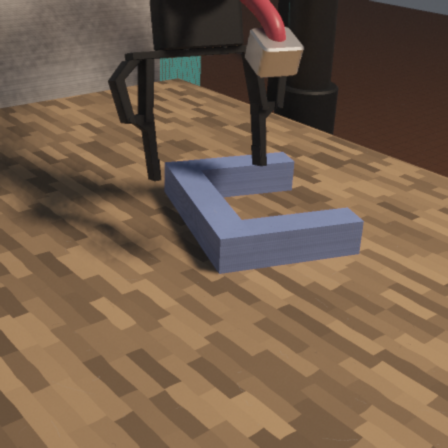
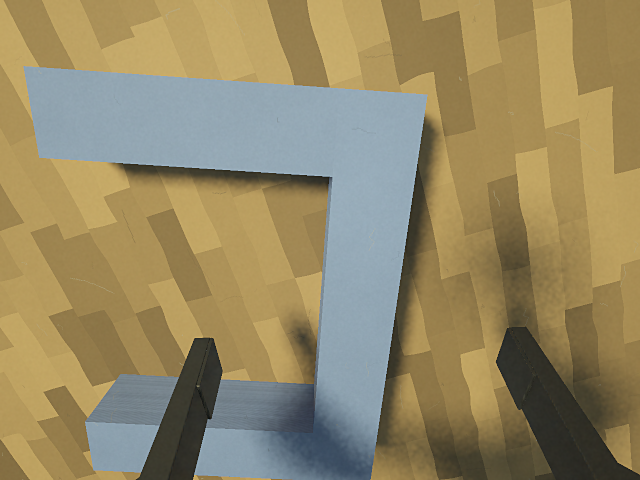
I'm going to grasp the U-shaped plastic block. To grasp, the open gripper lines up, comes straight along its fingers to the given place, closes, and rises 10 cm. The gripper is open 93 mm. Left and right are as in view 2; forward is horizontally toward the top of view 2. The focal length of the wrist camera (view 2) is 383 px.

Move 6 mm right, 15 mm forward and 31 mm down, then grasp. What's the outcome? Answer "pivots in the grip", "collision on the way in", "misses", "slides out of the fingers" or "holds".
holds

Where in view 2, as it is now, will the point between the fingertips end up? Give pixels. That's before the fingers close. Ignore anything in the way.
(367, 270)
